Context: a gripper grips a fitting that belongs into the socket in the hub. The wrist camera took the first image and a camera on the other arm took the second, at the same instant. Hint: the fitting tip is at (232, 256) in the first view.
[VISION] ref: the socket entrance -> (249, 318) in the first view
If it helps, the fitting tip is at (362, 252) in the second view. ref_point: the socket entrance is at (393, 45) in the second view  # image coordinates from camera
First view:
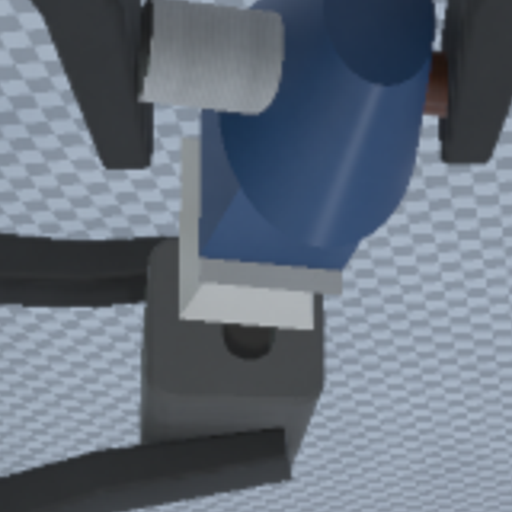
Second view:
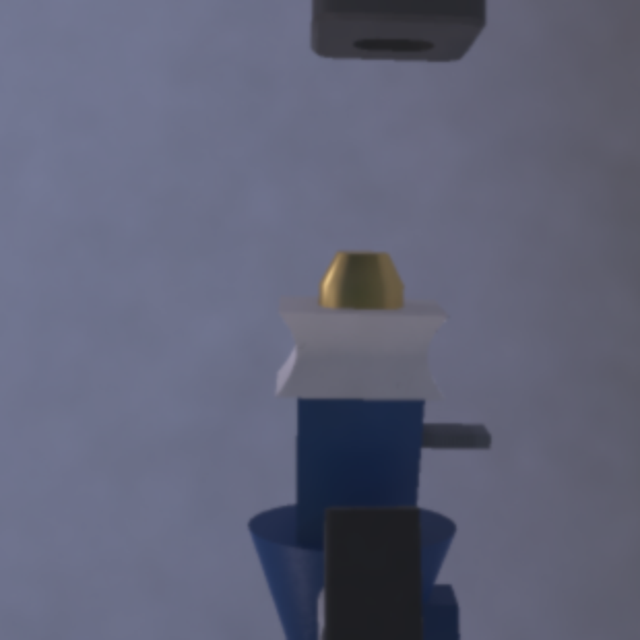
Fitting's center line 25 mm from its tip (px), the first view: (286, 166)

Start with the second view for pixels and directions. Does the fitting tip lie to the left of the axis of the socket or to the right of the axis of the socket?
Left
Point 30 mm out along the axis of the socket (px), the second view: (391, 250)
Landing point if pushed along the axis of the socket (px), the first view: (214, 347)

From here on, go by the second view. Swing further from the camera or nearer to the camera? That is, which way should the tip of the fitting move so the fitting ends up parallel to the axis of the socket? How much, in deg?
8.5° further

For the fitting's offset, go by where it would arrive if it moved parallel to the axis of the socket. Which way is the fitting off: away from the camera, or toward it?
toward

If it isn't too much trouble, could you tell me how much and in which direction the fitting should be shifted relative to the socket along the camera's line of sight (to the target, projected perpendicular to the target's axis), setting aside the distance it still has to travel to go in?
5 mm away from the camera
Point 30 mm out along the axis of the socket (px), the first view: (270, 227)
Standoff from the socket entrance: 31 mm
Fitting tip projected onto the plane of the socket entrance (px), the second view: (366, 36)
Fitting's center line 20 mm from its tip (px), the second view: (357, 397)

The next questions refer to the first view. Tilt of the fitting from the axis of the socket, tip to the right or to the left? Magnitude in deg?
8.6° left

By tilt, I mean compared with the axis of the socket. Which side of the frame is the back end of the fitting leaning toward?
Right
